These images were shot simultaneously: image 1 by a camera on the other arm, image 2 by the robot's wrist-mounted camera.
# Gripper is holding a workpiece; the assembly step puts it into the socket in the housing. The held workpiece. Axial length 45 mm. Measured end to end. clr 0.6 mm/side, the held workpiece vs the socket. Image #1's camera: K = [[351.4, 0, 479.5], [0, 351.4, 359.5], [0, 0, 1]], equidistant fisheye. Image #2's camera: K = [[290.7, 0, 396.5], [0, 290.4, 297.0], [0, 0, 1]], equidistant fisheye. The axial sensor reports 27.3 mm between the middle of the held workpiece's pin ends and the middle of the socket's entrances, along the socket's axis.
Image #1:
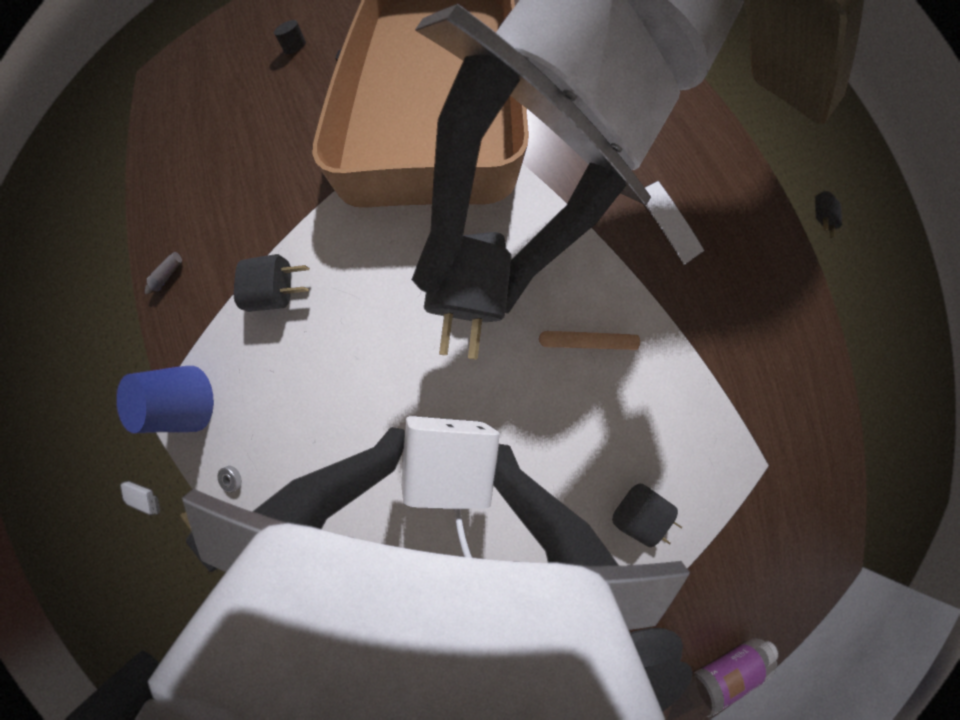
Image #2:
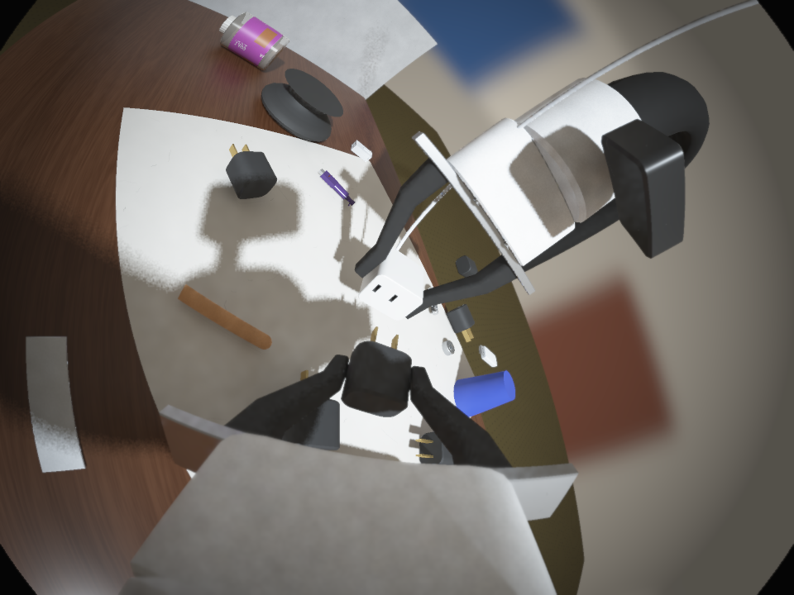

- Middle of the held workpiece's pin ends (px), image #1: (458, 357)
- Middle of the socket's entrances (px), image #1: (465, 426)
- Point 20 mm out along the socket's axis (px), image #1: (470, 377)
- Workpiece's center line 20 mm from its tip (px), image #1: (464, 307)
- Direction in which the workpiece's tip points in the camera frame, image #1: [-0.12, 0.99, -0.02]
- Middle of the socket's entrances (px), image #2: (385, 293)
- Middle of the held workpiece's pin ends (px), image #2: (385, 333)
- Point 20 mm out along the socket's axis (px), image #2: (380, 317)
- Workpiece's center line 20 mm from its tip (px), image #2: (380, 362)
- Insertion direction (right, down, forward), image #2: [0.10, -0.71, 0.70]
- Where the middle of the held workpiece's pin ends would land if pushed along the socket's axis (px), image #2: (391, 299)
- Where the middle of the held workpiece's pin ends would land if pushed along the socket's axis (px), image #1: (450, 425)
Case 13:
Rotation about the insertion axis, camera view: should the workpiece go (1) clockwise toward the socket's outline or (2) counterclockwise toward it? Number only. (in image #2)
1
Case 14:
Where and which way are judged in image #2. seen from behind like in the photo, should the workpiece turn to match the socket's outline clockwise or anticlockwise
clockwise
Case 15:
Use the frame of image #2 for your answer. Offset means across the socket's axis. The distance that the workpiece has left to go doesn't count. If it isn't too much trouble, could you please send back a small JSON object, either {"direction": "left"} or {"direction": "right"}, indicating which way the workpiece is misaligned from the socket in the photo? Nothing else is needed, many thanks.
{"direction": "right"}
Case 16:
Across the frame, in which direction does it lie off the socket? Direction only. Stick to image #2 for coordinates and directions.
right
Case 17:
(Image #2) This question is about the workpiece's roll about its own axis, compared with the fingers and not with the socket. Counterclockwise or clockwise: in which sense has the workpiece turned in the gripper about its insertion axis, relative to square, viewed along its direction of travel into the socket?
Clockwise
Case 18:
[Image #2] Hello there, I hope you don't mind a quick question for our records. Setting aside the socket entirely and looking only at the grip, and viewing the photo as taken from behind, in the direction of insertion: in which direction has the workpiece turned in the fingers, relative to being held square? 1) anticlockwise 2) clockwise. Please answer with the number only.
2
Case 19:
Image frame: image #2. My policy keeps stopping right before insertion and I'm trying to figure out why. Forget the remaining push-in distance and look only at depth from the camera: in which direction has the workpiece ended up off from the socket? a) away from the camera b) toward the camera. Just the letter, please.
a
